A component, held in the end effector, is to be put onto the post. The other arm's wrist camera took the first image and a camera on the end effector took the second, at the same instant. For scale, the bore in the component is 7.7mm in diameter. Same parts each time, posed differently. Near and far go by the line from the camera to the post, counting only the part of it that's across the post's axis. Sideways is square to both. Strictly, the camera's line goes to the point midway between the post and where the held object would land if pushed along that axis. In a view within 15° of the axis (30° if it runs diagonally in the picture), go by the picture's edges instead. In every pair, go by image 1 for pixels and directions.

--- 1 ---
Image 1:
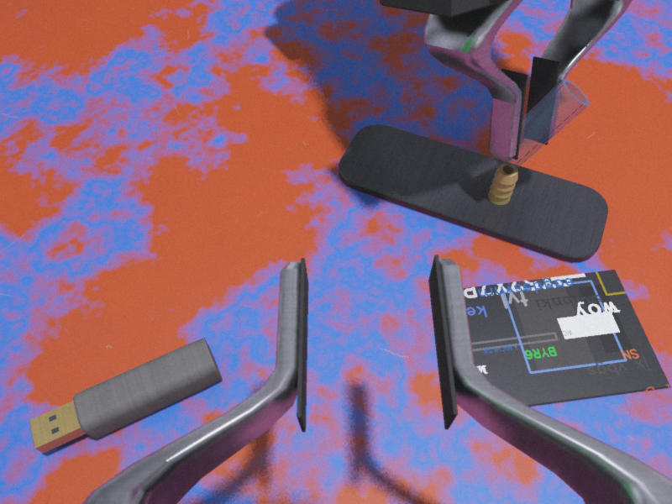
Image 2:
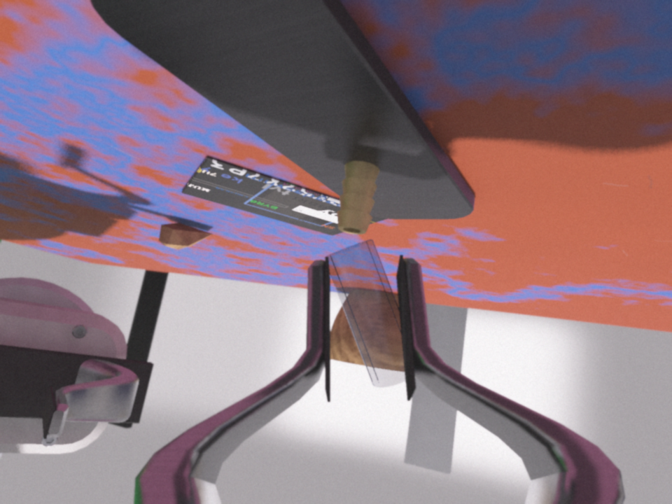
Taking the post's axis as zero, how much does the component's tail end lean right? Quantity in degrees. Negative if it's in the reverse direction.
+27
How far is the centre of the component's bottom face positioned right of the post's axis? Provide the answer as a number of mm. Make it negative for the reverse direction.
-2
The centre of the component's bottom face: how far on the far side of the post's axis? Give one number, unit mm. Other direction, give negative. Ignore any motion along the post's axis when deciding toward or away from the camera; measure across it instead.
+1
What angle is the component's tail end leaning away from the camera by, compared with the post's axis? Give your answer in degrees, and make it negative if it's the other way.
+20

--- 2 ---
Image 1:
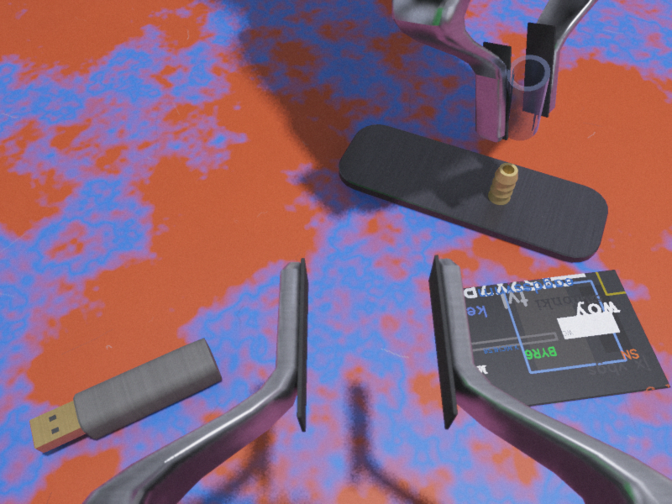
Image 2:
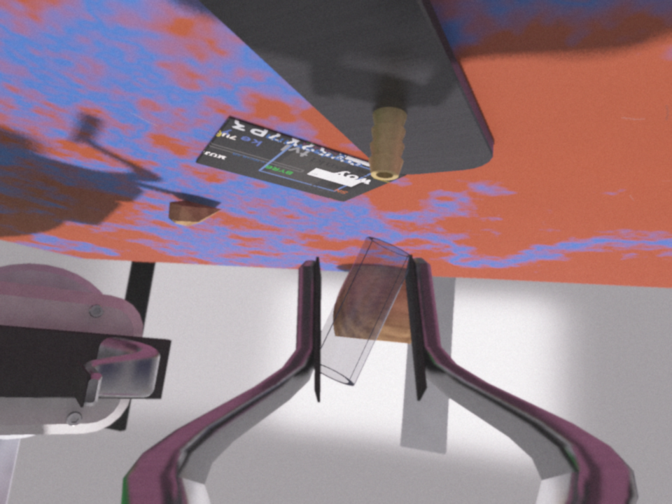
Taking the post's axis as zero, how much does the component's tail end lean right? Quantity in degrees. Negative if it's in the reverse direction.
-5
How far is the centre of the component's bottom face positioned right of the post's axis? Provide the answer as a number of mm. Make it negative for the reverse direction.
-1
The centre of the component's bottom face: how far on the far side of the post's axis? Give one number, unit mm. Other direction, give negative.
+3
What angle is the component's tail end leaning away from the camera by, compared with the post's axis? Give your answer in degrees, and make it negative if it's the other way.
-20

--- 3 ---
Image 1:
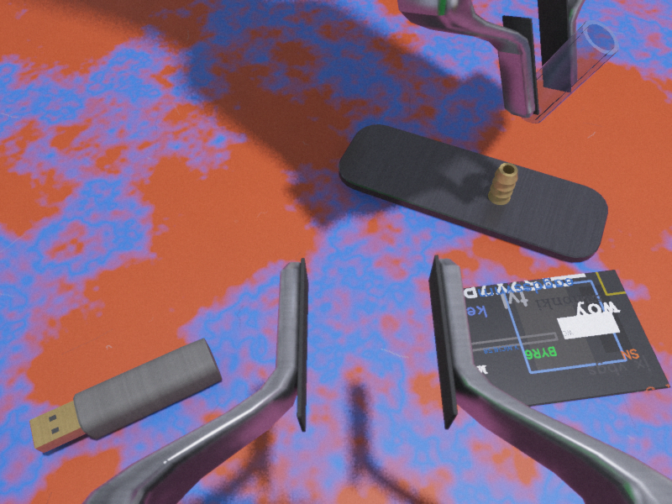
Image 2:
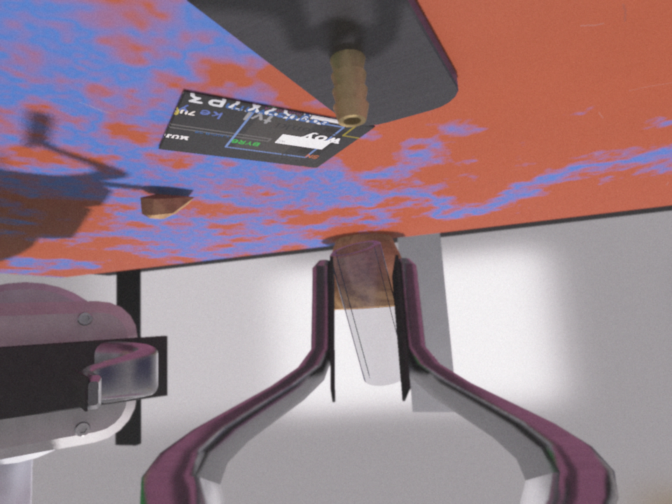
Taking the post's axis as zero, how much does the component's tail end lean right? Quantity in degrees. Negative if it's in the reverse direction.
+22
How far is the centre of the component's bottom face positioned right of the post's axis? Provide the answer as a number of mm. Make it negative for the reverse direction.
0
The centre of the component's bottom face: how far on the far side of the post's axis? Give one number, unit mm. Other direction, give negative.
-1

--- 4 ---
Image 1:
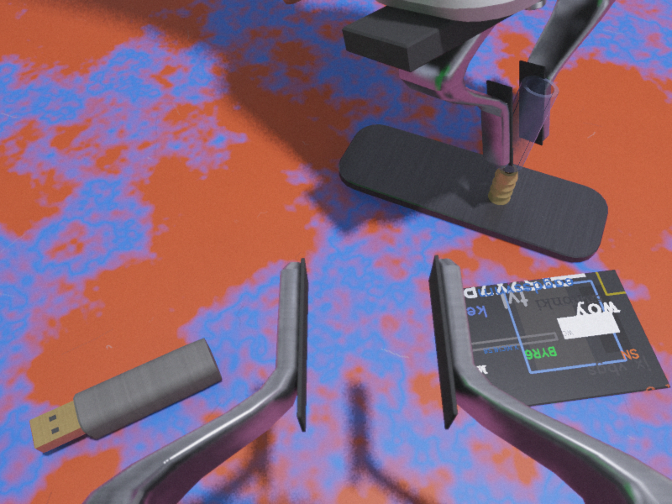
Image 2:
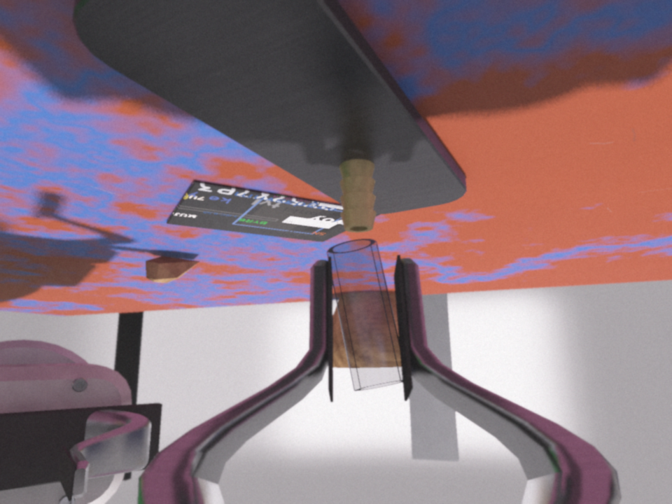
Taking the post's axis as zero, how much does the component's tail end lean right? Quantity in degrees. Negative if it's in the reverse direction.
+5
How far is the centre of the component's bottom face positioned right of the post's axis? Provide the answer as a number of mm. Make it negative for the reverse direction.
-2
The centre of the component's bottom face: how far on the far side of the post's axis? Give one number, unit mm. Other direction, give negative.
-1
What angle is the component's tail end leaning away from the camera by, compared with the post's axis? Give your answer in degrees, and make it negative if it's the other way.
+9
